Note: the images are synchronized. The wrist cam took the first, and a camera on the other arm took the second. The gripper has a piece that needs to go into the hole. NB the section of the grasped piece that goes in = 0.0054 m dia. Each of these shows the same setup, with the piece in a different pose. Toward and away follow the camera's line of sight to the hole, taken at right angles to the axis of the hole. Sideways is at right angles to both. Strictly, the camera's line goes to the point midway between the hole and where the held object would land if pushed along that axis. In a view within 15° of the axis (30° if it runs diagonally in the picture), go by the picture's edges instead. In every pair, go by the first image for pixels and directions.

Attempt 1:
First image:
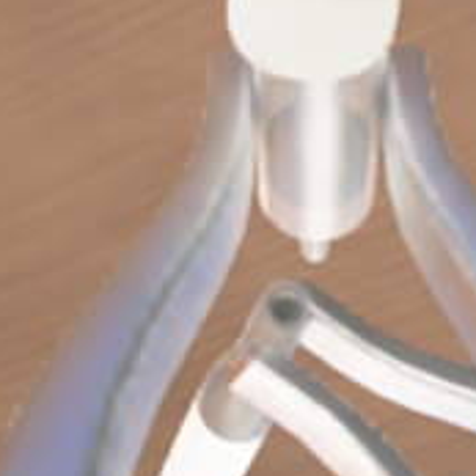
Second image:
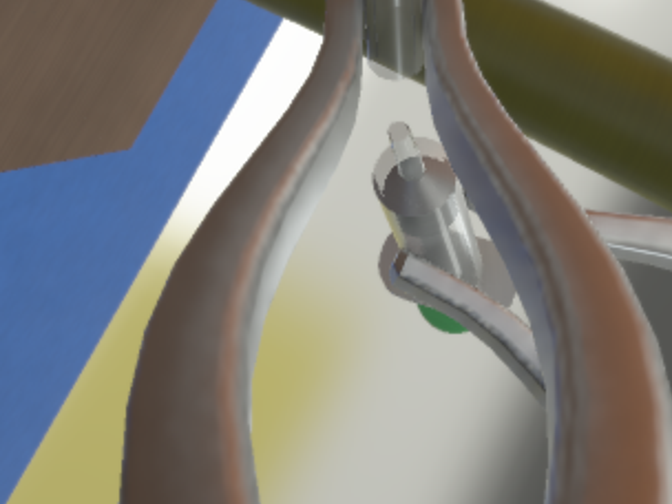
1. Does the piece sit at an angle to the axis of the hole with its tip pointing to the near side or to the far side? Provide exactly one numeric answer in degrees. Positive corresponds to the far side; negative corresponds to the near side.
8

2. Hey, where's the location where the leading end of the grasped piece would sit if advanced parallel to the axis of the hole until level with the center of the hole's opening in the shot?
[287, 304]

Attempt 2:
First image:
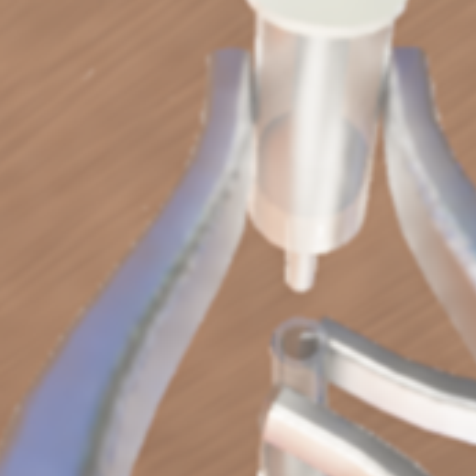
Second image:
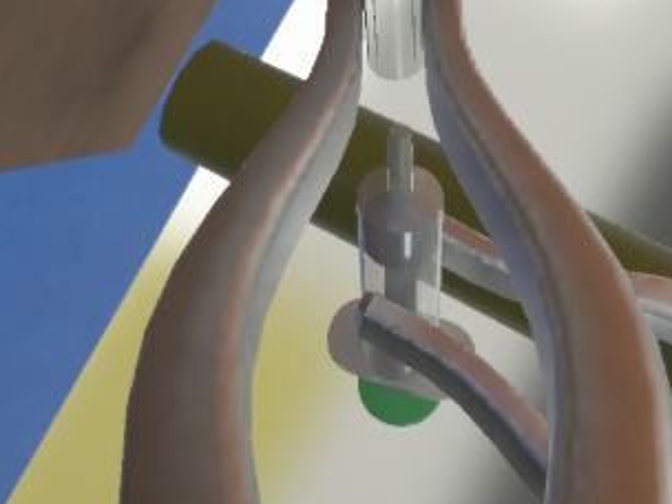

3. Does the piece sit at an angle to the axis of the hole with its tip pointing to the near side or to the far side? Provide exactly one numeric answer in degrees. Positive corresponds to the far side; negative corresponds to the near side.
0

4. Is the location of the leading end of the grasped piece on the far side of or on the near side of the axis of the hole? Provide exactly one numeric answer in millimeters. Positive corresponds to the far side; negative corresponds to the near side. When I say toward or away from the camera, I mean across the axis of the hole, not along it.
-0.2

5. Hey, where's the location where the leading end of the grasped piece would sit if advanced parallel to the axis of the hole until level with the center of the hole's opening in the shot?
[299, 343]

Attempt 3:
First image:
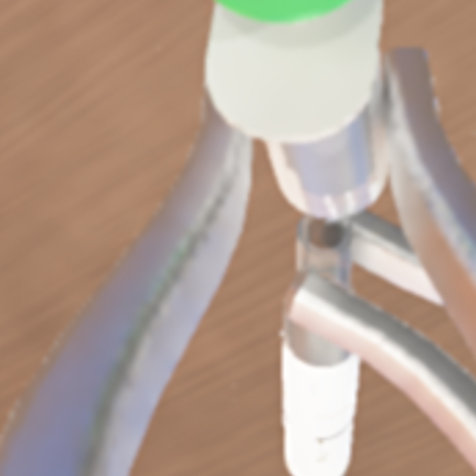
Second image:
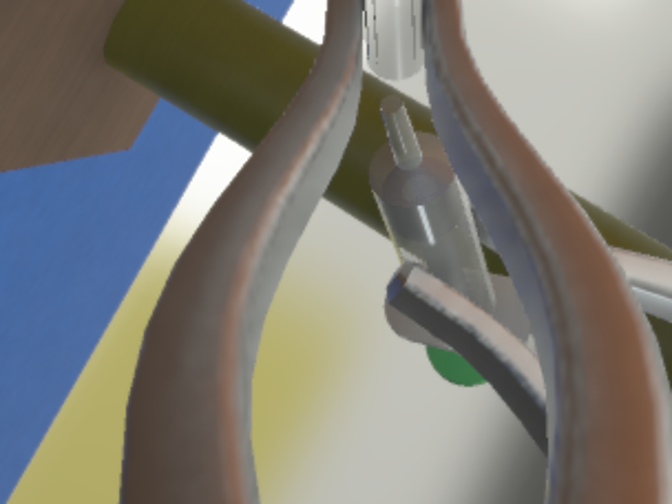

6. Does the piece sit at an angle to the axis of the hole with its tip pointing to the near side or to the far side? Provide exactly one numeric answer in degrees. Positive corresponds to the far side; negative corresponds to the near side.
9

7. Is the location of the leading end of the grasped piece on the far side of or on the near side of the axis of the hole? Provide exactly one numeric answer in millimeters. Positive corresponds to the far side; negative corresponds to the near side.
0.2

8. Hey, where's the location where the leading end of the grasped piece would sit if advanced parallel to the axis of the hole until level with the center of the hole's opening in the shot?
[339, 231]

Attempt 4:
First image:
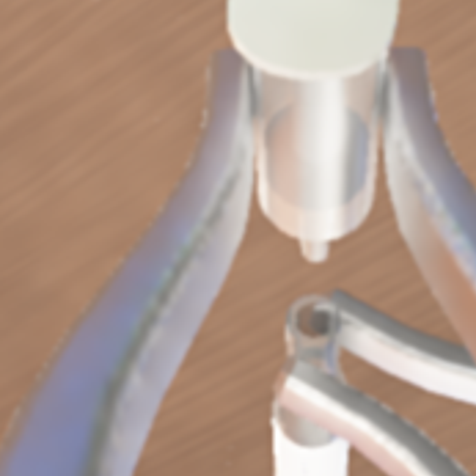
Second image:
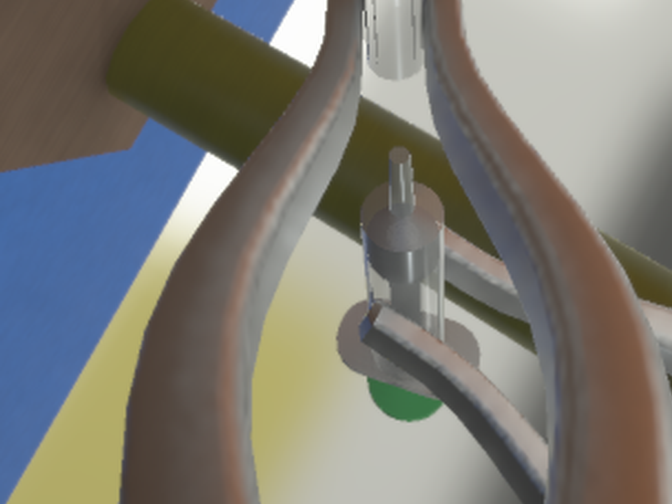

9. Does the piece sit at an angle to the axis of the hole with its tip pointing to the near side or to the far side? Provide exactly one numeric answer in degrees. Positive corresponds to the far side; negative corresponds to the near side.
0

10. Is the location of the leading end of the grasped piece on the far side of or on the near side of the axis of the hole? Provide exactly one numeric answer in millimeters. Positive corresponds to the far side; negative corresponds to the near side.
0.0

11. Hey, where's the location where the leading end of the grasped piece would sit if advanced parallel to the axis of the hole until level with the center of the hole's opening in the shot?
[313, 320]

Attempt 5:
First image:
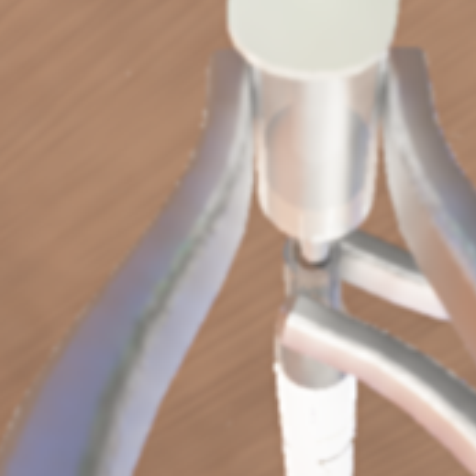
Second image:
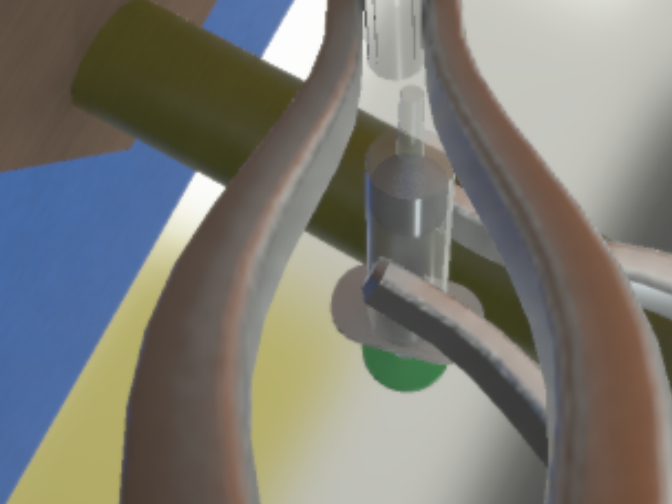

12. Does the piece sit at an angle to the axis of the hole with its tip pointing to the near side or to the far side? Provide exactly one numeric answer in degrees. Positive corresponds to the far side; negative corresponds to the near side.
-2

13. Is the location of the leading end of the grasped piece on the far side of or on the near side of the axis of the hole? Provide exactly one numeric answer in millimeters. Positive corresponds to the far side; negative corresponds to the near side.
-3.2

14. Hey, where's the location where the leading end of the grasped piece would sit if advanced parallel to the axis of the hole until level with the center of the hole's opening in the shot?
[315, 269]

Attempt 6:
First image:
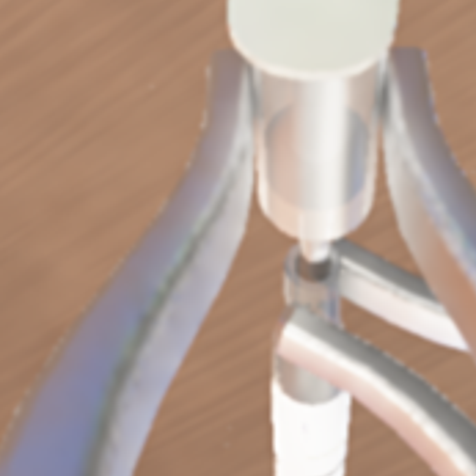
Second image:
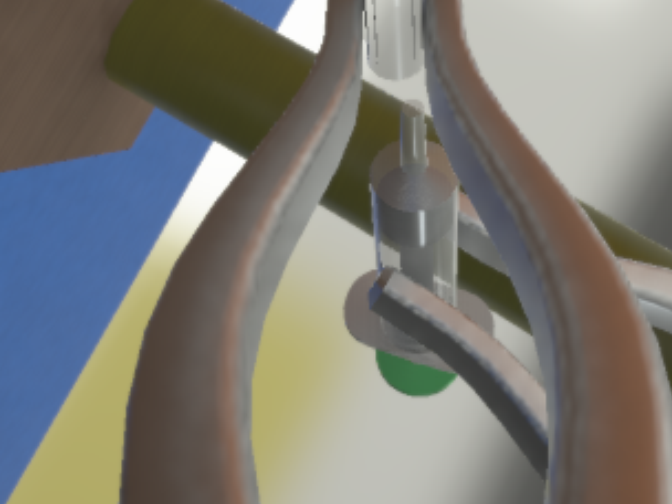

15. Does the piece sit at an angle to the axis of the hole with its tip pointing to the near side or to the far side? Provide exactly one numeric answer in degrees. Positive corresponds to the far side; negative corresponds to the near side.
0

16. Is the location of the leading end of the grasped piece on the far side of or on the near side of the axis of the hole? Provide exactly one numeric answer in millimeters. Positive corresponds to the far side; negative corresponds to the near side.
-3.1

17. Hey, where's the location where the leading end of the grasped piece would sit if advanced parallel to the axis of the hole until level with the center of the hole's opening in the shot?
[314, 281]
